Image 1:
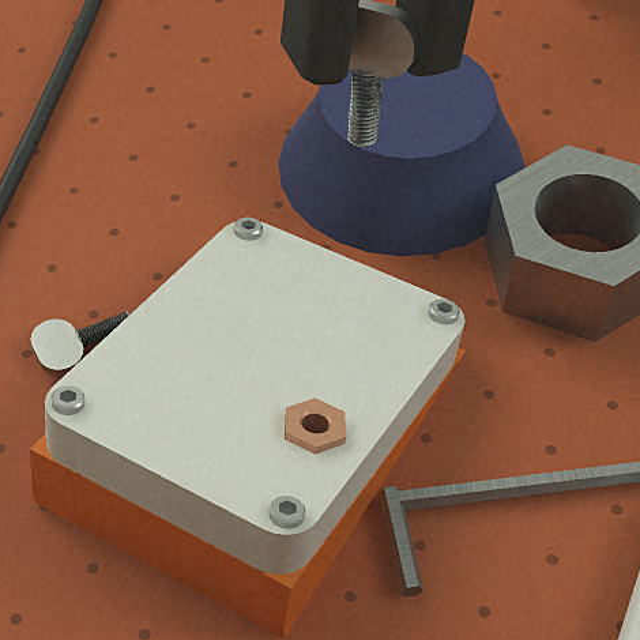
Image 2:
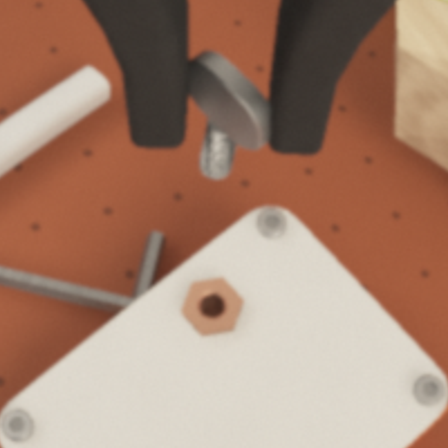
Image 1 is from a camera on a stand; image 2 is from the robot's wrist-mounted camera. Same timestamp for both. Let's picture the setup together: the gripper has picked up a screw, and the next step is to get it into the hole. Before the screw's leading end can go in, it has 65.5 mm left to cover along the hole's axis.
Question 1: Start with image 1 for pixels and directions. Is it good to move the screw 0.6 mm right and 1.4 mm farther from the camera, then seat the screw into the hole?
Not yet. That move goes the wrong way. Tilt the screw's rear end 4 degrees right and 2 degrees farther from the camera, pivoting on its tip. Shift the screw 0.6 mm right and 1.4 mm closer to the camera. Then slide it straight in.
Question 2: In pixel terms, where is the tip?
[362, 138]
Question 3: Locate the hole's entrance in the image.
[315, 421]
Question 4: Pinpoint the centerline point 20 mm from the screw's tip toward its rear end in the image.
[371, 29]
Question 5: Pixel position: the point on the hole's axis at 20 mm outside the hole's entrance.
[328, 348]
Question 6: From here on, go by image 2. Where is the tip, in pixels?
[215, 165]
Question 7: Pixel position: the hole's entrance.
[212, 304]
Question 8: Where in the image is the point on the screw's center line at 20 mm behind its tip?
[229, 94]
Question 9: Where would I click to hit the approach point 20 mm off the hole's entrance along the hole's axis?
[213, 269]
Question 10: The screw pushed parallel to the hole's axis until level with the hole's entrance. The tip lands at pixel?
[211, 311]
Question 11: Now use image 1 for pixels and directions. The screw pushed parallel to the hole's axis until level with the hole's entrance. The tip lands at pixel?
[313, 416]
